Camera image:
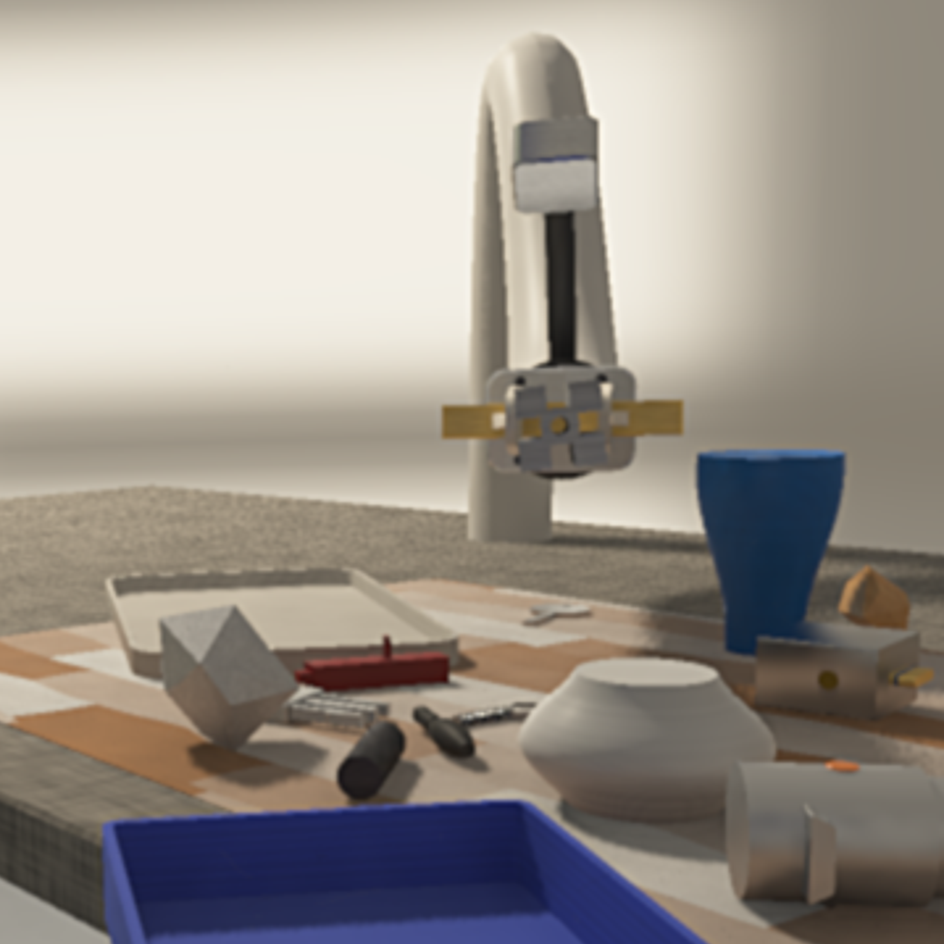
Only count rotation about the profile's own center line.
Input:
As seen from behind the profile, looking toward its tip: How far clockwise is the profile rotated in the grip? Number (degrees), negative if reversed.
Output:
+5.0
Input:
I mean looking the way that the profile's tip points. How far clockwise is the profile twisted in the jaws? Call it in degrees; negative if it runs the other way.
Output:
+5.0
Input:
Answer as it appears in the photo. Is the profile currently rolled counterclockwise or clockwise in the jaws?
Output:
Counterclockwise
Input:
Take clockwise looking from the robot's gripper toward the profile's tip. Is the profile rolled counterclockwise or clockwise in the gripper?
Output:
Clockwise
